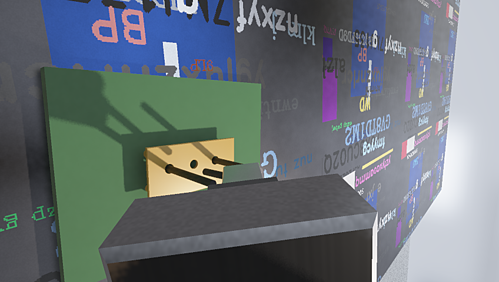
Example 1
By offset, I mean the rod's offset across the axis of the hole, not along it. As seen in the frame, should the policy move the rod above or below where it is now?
Above

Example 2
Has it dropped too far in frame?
Yes

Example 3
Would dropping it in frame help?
No

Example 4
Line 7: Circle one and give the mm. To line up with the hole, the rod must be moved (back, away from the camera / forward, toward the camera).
Back, away from the camera, 3.0 mm
